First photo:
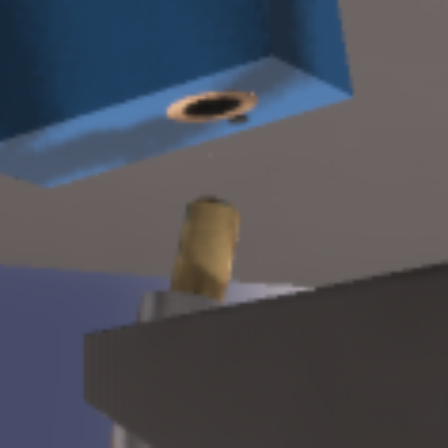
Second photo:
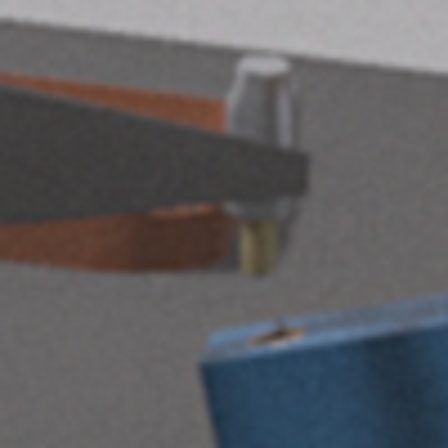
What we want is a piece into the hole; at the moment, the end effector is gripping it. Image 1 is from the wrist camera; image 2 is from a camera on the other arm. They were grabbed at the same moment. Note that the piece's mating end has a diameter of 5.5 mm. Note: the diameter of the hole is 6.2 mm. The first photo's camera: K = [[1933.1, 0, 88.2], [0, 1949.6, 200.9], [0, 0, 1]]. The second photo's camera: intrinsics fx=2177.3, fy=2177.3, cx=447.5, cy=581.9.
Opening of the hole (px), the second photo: [276, 336]
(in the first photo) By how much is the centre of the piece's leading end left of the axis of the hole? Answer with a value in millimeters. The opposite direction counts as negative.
1.1
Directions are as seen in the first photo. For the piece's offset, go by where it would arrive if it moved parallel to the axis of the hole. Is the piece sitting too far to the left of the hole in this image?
Yes
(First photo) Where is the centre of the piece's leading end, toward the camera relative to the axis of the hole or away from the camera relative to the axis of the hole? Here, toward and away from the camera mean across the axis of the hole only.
Toward
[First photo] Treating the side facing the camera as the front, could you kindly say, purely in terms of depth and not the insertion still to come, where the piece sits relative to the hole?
In front of it
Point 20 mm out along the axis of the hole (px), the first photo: [239, 297]
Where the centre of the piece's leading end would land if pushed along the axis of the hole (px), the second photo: [273, 341]
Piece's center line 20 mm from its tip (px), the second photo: [262, 148]
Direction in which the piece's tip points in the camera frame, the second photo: [-0.07, 0.82, 0.56]
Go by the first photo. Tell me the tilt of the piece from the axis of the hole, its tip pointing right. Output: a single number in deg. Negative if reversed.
19
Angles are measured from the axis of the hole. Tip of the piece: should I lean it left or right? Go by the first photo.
Left.
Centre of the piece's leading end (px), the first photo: [215, 204]
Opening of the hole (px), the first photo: [211, 106]
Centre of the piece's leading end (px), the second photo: [259, 272]
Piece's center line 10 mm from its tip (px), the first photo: [195, 299]
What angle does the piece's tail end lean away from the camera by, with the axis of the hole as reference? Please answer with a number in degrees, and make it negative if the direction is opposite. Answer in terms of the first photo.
-6
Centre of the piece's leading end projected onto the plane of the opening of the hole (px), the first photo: [200, 100]
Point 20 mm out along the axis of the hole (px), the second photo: [250, 209]
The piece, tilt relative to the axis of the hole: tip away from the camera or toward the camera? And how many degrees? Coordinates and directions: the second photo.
15° away
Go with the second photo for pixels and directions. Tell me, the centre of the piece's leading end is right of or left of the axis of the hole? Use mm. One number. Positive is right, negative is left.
-0.7
